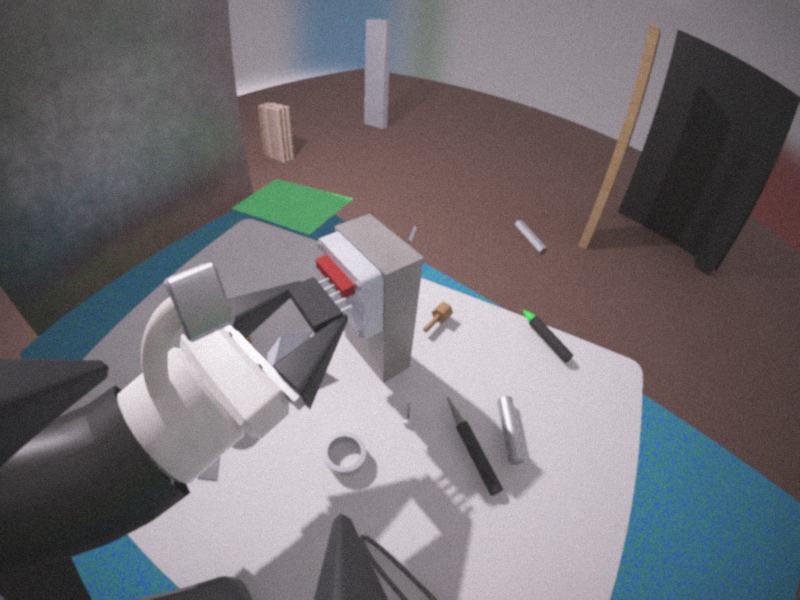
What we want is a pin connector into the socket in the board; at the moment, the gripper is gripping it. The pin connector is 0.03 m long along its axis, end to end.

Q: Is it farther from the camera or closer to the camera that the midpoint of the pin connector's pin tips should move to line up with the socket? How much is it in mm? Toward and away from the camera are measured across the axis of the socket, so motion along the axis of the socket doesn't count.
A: Can't tell exactly from this view: somewhere between 6 mm farther and 17 mm farther. A closer look or another angle would help.

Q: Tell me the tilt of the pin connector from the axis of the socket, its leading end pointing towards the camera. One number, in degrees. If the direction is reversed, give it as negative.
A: 0

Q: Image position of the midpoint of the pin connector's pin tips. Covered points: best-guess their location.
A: (339, 292)

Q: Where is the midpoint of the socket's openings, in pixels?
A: (328, 278)
